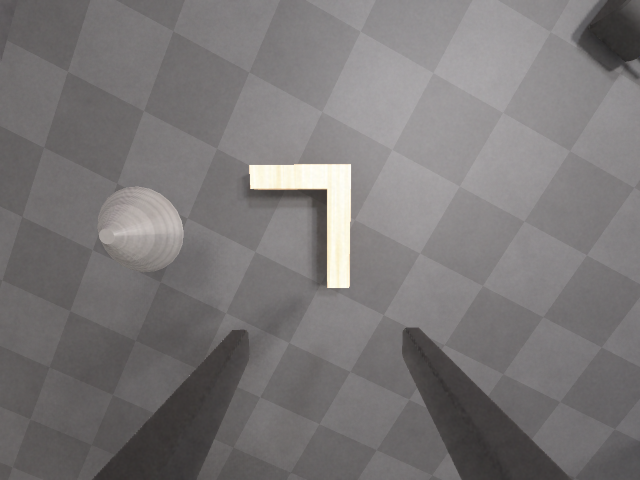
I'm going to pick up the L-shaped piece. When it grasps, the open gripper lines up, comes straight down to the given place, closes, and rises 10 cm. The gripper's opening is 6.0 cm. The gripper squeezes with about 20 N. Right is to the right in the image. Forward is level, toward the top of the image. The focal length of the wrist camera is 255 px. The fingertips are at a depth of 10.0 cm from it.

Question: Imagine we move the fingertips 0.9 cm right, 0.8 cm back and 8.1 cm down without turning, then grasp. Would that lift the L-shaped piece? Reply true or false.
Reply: false

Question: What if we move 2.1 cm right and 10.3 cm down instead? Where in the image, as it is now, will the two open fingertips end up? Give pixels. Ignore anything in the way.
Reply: (312, 270) and (388, 269)

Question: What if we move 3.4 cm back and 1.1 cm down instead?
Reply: (259, 397) and (390, 396)
